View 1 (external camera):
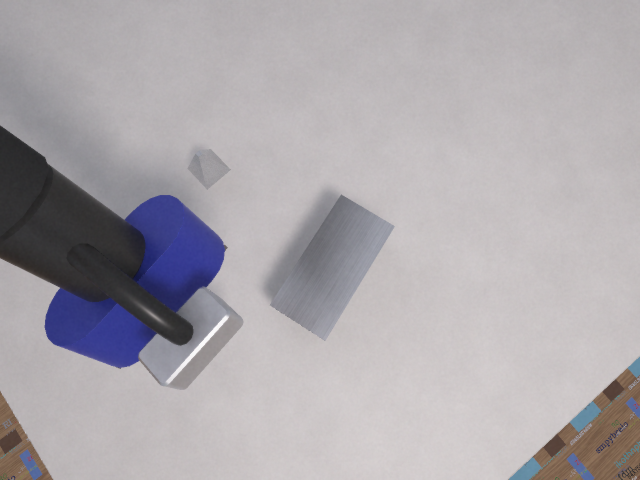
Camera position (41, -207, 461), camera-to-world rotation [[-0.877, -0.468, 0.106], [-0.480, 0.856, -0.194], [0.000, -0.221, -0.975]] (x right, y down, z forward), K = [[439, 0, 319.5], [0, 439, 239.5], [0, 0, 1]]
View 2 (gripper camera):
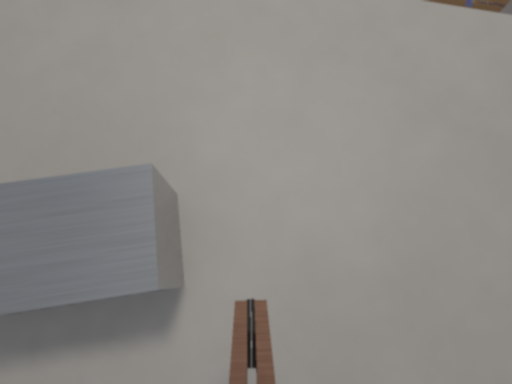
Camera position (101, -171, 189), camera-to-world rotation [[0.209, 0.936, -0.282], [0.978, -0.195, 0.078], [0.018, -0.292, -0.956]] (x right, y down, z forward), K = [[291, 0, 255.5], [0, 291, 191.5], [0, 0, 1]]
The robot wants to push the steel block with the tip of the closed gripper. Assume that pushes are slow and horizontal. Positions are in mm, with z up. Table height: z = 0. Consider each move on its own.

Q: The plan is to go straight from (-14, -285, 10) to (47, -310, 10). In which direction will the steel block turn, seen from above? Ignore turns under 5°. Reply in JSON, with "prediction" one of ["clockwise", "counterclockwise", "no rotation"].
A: {"prediction": "counterclockwise"}

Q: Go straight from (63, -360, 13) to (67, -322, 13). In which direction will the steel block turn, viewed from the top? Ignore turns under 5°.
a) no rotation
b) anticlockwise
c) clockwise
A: a

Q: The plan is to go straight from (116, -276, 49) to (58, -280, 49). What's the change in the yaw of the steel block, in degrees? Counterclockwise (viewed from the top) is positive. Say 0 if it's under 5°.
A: -17
